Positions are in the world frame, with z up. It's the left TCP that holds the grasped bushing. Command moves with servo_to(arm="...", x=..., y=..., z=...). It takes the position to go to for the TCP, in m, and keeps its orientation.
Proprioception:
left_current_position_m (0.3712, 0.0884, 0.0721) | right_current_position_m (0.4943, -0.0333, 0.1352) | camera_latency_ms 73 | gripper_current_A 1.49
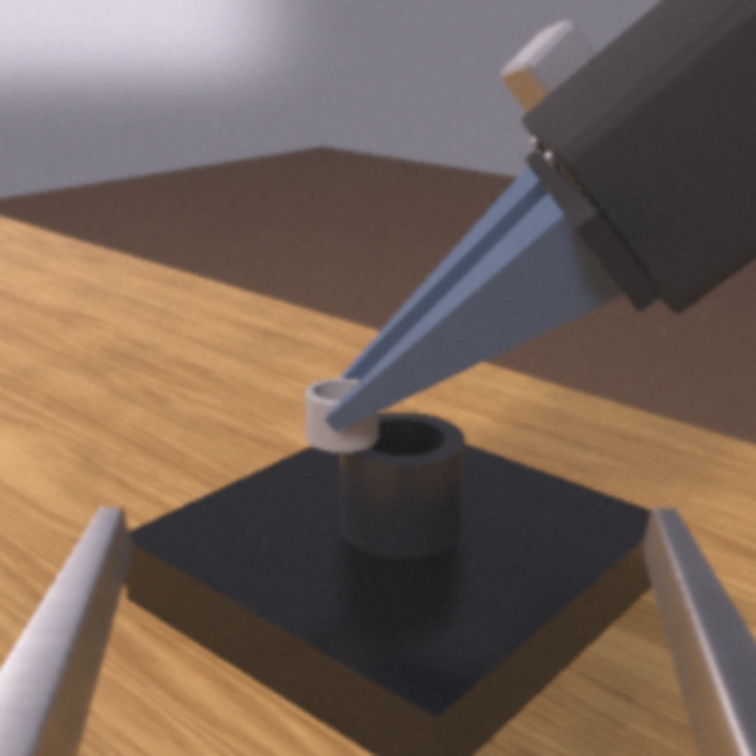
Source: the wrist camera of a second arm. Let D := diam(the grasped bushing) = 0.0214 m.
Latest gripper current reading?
1.49 A
